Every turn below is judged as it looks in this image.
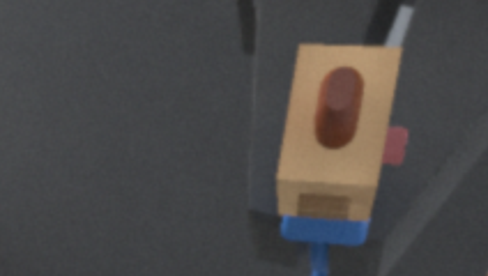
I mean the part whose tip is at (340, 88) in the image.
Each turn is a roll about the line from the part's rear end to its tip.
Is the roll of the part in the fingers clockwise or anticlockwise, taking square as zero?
Anticlockwise
